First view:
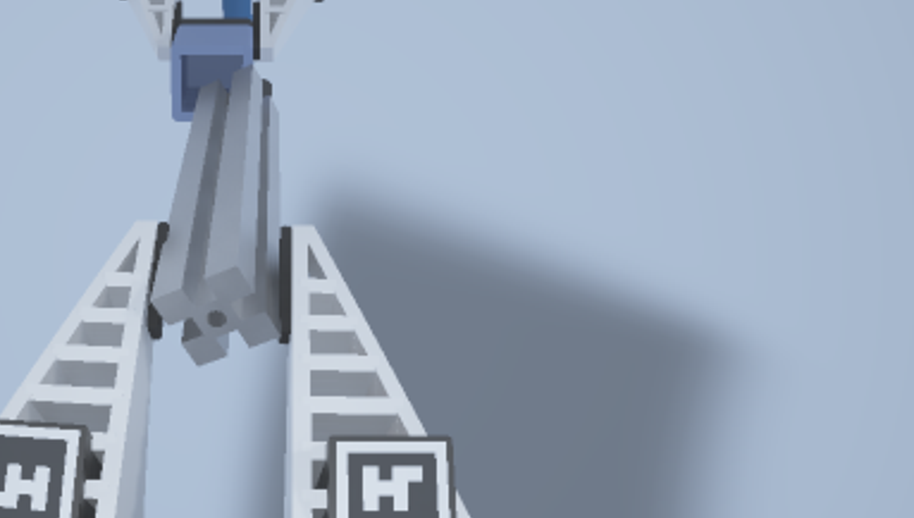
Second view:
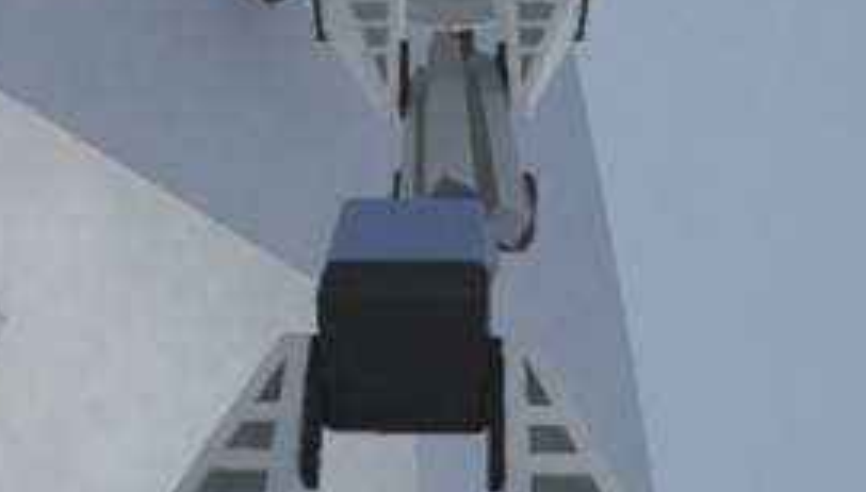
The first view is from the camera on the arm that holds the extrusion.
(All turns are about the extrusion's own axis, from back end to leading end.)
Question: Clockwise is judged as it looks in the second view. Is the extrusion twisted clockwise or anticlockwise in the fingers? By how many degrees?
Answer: 28° clockwise
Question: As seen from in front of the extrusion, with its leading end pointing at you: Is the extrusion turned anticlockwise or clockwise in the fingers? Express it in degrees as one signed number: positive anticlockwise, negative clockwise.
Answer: -28
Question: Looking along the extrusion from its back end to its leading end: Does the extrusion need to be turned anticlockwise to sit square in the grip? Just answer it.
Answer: No
